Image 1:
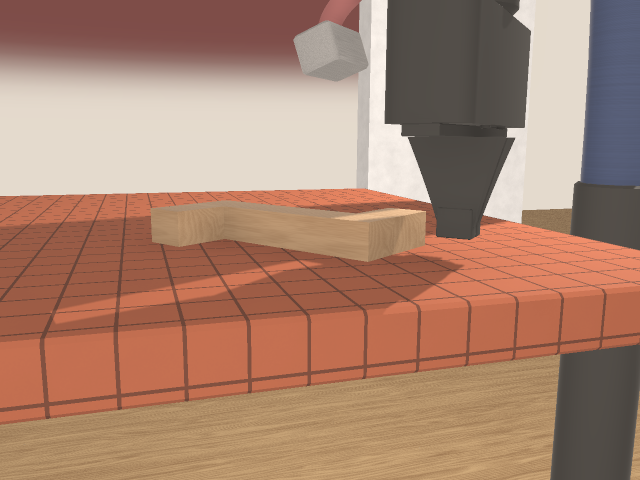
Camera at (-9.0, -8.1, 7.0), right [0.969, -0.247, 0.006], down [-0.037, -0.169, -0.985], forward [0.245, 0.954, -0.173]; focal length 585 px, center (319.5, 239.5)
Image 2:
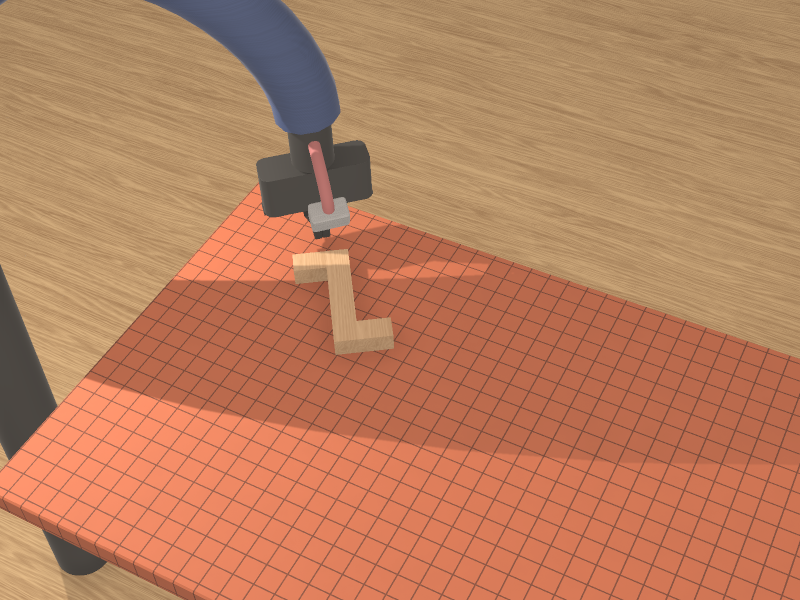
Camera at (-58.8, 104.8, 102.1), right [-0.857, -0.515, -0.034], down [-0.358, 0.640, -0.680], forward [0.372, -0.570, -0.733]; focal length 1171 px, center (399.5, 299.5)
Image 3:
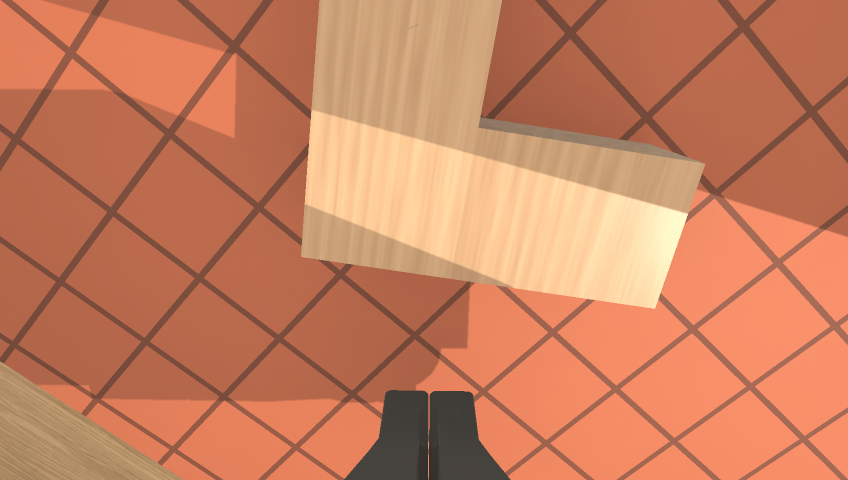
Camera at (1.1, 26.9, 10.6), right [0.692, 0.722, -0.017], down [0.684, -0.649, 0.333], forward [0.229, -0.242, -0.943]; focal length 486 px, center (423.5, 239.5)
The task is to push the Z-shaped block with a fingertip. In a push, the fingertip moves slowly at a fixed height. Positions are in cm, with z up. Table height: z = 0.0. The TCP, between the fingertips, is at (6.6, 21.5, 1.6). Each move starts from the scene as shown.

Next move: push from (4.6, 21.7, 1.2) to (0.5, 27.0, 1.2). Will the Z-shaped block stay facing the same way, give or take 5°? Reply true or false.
true

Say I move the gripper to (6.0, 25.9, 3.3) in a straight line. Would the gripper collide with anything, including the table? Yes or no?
No

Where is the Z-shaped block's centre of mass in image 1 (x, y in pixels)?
(287, 226)

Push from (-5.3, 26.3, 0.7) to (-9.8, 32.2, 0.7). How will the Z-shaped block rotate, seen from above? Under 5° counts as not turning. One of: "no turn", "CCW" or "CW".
CW

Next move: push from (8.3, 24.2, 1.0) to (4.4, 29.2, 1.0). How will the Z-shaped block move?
It slides, and turns counterclockwise by about 15° (seen from above).

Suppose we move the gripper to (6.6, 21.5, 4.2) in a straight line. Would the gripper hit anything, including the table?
No

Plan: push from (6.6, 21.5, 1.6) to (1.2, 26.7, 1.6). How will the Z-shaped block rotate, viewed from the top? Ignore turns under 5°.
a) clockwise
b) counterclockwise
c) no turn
c

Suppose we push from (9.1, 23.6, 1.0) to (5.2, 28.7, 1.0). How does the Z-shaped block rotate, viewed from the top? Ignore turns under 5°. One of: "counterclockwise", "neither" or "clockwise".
counterclockwise

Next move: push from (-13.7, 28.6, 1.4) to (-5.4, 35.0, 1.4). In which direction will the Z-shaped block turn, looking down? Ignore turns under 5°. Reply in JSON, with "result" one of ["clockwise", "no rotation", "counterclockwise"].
{"result": "clockwise"}

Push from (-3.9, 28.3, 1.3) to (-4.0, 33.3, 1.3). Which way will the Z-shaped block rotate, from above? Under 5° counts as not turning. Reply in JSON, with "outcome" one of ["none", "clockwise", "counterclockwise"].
{"outcome": "clockwise"}

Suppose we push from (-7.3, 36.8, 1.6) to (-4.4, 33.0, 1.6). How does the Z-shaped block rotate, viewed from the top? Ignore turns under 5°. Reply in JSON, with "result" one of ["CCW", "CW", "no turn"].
{"result": "no turn"}

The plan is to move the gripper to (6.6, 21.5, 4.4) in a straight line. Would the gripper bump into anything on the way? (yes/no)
no

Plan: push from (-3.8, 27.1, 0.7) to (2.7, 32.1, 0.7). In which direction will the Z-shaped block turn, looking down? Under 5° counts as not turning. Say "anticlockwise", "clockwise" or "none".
anticlockwise

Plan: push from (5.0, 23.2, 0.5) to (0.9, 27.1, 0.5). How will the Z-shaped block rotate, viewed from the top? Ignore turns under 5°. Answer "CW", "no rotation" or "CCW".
no rotation
